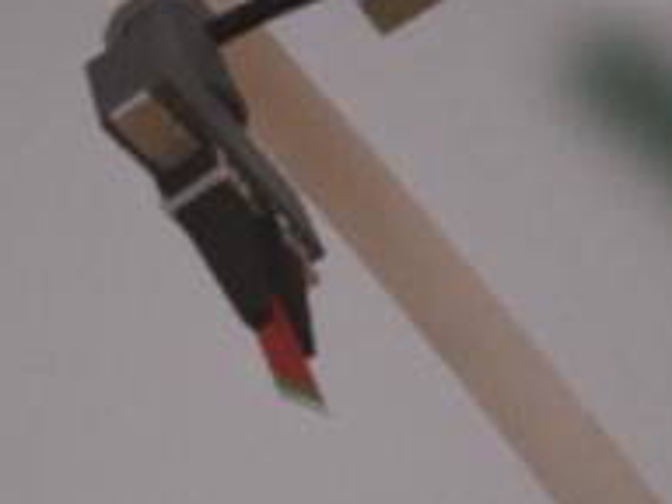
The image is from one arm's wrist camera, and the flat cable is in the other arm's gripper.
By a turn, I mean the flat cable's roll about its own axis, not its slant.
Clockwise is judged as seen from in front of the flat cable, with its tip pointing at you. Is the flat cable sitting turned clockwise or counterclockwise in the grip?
counterclockwise
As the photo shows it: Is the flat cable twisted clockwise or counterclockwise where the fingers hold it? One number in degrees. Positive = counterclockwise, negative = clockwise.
+14
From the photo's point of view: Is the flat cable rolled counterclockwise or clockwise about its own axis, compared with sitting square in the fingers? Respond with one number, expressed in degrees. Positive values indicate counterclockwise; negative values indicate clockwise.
+14
